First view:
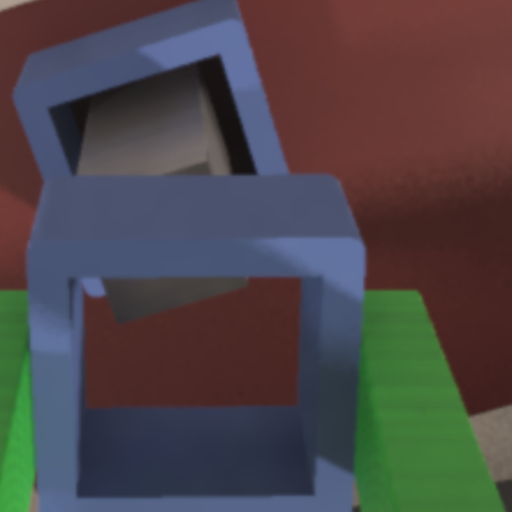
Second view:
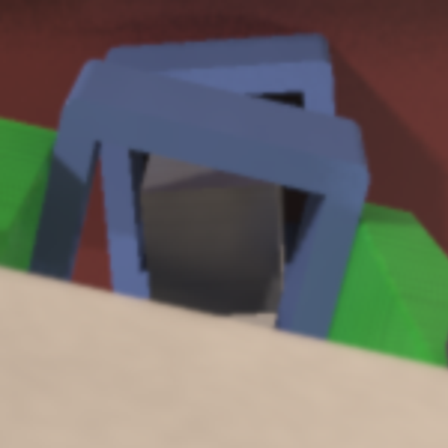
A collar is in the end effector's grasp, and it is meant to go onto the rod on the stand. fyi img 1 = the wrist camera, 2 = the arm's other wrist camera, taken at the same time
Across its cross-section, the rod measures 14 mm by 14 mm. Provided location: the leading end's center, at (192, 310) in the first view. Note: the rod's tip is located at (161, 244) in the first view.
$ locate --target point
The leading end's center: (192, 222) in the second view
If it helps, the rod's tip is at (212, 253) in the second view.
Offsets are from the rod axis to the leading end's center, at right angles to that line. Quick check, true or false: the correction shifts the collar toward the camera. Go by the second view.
False
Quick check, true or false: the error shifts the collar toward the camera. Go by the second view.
True
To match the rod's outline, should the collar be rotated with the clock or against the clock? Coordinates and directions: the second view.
against
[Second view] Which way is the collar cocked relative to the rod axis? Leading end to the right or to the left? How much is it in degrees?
0°
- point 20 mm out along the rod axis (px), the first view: (160, 325)
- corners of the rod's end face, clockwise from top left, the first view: (71, 202), (206, 160), (248, 285), (117, 325)
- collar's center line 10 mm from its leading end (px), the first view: (194, 354)
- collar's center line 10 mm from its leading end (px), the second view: (187, 252)
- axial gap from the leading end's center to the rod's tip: 6 mm
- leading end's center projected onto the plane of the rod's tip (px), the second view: (194, 205)
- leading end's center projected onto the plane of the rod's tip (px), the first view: (190, 286)
